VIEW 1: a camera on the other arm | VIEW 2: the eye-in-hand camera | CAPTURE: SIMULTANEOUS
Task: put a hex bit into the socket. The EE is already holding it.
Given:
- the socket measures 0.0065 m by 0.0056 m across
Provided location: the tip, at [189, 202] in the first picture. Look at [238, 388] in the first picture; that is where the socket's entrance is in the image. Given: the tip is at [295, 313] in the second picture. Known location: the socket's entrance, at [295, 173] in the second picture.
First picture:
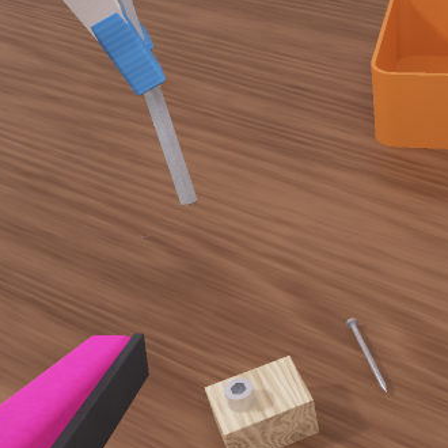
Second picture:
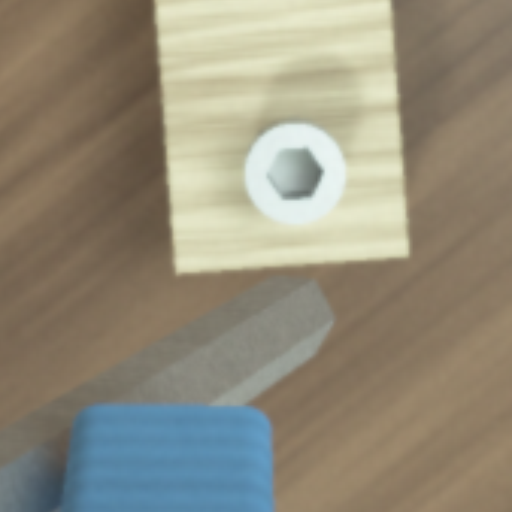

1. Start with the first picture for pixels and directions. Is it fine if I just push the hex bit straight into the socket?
Not yet. Tilt the hex bit's back end 3 degrees to the right and 20 degrees nearer to the camera, pivoting on its tip. Twist it 5 degrees anticlockwise, as seen from its back end. Shift the hex bit 1 mm to the left and 2 mm nearer to the camera. Then slide it straight in.
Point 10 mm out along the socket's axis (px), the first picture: [233, 372]
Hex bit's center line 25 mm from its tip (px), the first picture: [163, 124]
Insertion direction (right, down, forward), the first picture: [0.05, 0.70, 0.71]
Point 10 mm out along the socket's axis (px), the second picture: [297, 185]
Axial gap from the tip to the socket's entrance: 89 mm
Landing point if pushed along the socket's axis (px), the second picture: [275, 163]
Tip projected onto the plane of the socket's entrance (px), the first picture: [239, 383]
